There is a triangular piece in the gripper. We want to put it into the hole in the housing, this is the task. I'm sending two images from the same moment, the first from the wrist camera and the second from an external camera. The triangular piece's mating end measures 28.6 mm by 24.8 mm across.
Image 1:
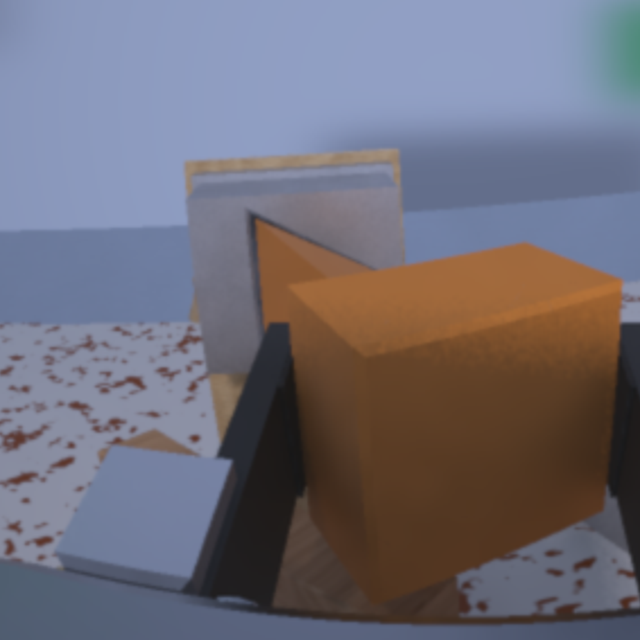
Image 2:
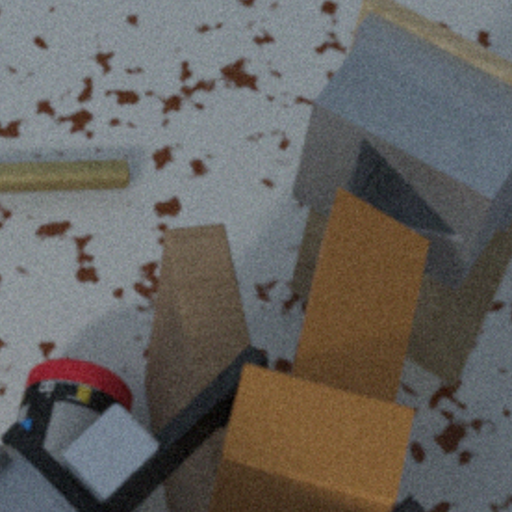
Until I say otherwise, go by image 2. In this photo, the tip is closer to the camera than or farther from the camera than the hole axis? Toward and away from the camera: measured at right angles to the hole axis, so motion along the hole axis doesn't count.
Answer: closer
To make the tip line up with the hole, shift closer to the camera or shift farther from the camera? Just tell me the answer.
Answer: farther
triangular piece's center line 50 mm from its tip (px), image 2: (320, 405)
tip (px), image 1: (297, 278)
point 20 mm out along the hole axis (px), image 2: (346, 254)
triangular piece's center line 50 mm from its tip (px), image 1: (406, 372)
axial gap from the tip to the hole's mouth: 13.5 mm
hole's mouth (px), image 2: (386, 198)
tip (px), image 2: (363, 223)
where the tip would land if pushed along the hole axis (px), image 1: (296, 262)
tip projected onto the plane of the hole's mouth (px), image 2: (389, 186)
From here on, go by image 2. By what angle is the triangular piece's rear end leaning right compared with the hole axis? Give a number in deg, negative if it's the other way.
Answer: 19
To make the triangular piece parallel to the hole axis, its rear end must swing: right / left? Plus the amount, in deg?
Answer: left, 19 degrees
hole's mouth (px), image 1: (299, 284)
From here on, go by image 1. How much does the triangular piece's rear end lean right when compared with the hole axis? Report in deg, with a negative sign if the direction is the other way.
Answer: 19
